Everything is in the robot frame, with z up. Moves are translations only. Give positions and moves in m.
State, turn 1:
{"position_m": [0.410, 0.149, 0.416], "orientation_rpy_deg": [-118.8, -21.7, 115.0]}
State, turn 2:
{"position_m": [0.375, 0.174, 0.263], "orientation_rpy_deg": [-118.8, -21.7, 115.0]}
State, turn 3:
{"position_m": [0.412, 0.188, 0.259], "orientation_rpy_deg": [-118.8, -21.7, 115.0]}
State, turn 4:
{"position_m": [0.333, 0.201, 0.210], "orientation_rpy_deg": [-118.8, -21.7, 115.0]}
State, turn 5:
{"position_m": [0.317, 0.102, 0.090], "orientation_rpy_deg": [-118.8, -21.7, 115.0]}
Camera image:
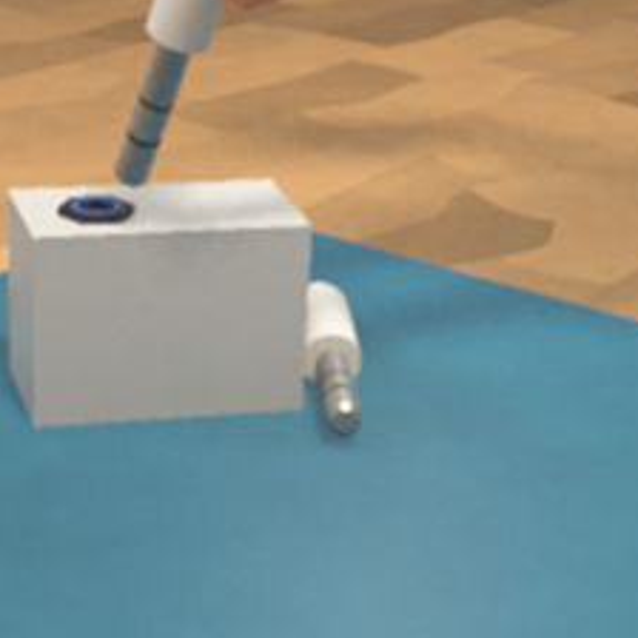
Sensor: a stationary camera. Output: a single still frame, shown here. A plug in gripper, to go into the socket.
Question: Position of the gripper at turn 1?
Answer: [0.410, 0.149, 0.416]
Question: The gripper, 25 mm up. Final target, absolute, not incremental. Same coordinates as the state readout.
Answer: [0.317, 0.102, 0.115]
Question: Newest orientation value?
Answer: [-118.8, -21.7, 115.0]
